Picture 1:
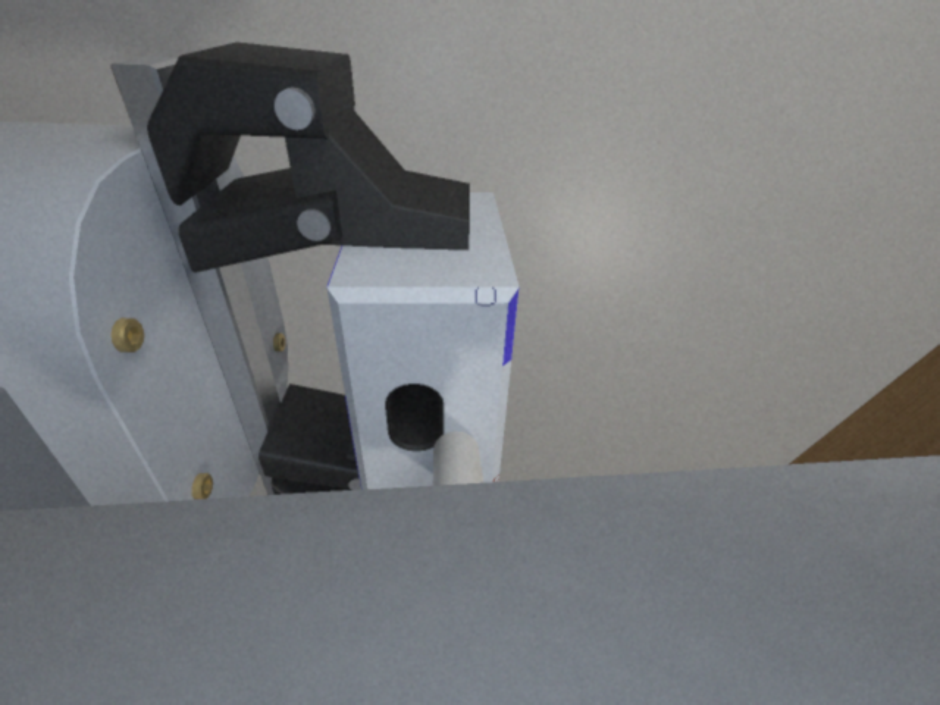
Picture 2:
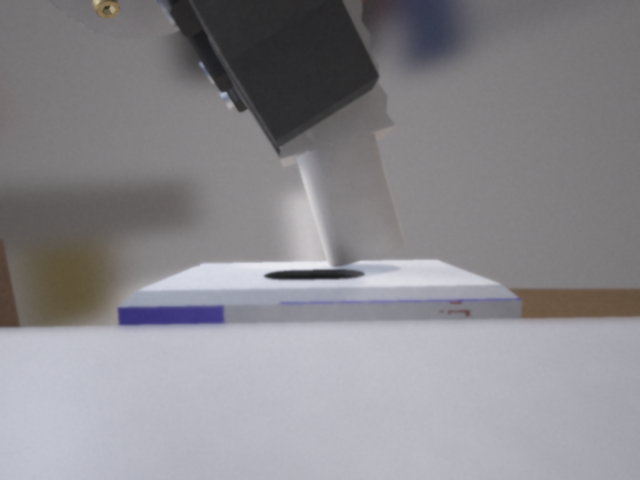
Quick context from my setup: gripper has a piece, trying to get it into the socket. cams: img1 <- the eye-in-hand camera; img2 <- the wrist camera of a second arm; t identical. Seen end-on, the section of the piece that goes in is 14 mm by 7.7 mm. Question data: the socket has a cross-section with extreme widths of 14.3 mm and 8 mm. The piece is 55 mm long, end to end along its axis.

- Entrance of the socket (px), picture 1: (415, 419)
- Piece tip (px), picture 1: (456, 464)
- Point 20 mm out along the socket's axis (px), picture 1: (410, 529)
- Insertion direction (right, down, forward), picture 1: [-0.06, -0.61, 0.79]
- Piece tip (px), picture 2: (366, 255)
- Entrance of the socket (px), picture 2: (314, 274)
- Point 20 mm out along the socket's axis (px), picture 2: (311, 142)
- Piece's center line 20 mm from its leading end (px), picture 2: (334, 144)
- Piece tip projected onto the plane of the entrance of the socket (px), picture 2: (366, 266)
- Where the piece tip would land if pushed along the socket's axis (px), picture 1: (456, 455)
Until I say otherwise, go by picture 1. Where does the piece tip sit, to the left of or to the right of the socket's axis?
Right
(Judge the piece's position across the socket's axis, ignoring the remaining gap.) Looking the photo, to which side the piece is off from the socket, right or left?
Right
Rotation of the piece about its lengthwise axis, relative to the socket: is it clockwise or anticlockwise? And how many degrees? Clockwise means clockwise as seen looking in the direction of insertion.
Anticlockwise, 3 degrees
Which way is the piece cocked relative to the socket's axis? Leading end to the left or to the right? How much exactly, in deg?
0 degrees
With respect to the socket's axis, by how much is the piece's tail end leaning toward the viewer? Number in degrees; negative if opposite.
16
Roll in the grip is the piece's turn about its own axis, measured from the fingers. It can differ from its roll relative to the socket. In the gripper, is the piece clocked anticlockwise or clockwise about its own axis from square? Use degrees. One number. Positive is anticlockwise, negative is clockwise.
0
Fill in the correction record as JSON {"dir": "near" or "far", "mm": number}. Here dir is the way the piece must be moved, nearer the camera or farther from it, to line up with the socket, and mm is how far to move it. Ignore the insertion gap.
{"dir": "near", "mm": 9.1}
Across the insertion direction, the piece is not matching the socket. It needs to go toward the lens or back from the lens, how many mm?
Toward the lens, 9.1 mm.
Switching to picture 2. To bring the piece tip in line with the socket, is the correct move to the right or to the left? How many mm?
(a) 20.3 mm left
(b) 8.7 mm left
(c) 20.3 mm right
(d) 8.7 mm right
b
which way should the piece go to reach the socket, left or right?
left
